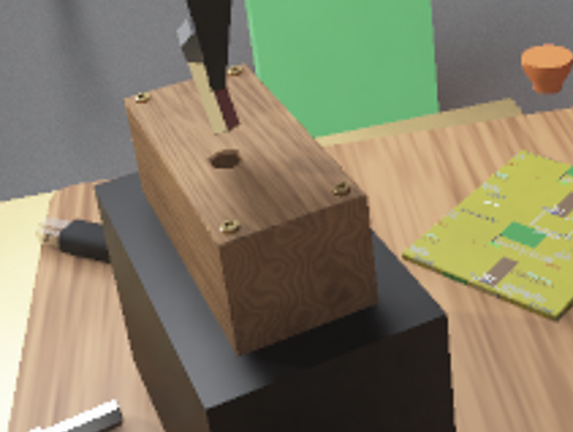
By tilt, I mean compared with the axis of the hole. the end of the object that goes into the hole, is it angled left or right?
right
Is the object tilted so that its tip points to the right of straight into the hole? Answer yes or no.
yes
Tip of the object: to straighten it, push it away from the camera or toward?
Away
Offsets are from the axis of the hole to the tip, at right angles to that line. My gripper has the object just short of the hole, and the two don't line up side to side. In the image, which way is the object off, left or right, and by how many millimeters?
Right, 1.7 mm
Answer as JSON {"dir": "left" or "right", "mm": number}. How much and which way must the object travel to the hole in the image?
{"dir": "left", "mm": 1.7}
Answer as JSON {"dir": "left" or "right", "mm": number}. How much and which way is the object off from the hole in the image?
{"dir": "right", "mm": 1.7}
